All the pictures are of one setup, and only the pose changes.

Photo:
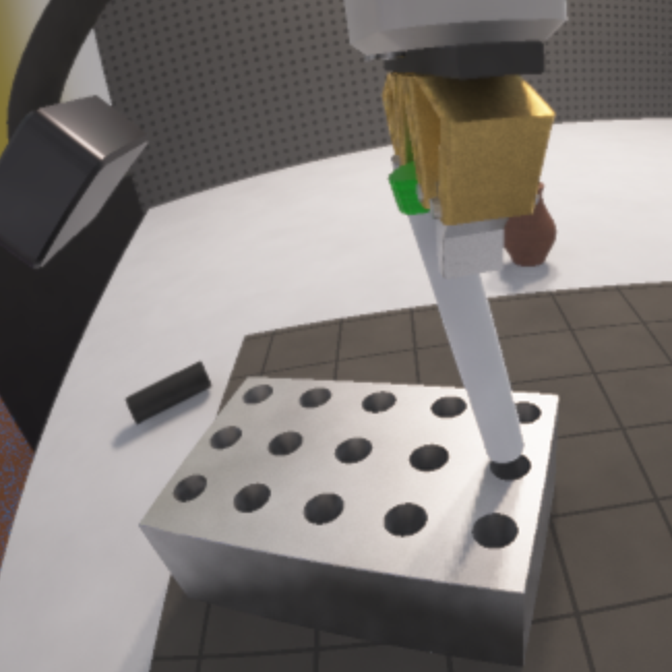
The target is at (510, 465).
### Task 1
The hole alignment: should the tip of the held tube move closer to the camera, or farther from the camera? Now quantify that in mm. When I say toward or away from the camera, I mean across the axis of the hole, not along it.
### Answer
Closer, 4 mm

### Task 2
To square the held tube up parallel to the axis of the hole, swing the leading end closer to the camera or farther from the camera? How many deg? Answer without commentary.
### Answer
Closer, 3°

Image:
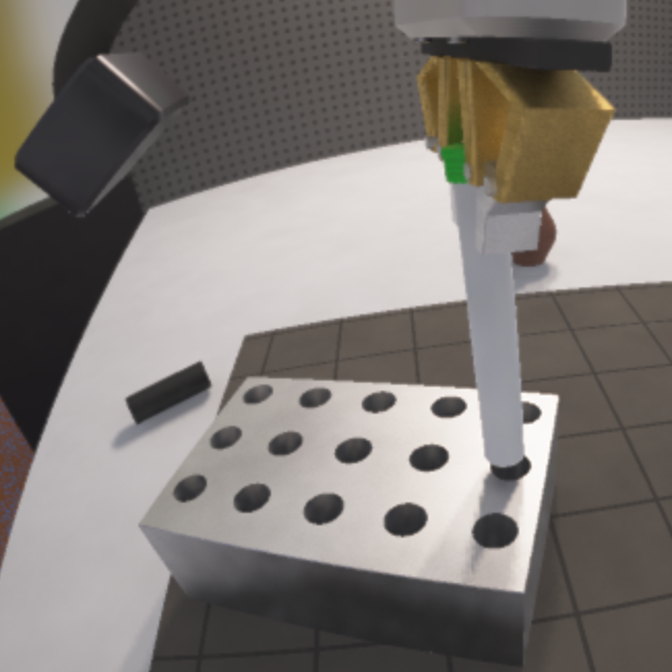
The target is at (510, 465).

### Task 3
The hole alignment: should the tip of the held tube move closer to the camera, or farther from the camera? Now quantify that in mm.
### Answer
Farther, 1 mm

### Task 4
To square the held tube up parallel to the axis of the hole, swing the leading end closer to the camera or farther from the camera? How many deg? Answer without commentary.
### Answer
Farther, 7°

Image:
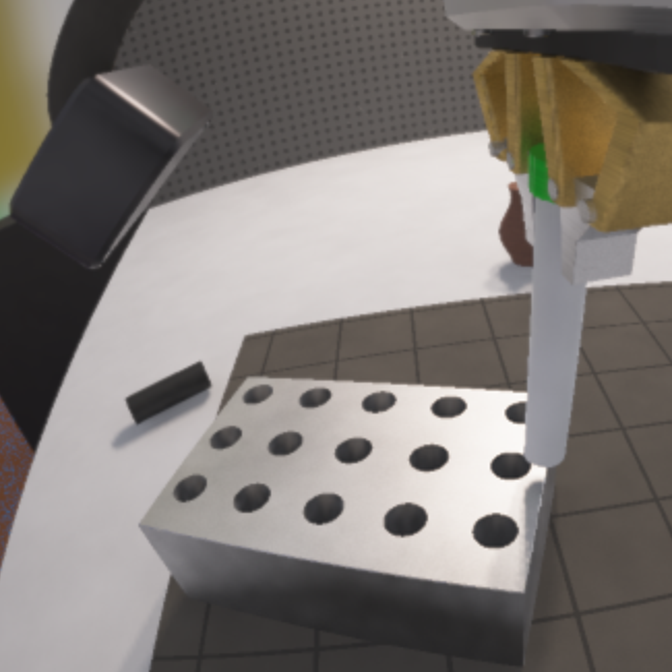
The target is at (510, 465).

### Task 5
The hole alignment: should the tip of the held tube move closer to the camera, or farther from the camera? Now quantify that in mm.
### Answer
Farther, 2 mm

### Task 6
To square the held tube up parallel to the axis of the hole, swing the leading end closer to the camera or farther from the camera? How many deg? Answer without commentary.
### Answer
Closer, 6°
